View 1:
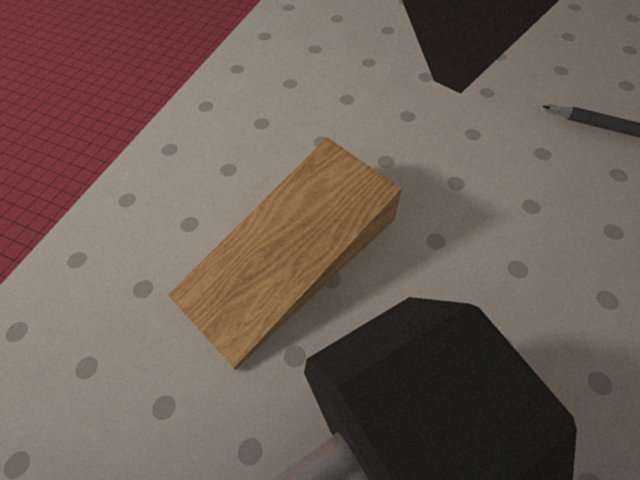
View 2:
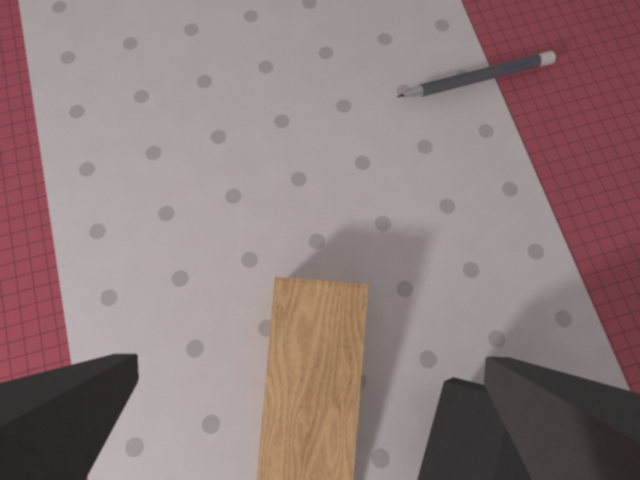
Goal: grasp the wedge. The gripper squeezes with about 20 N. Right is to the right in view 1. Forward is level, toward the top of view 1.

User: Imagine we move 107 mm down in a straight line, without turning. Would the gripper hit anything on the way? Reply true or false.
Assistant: true
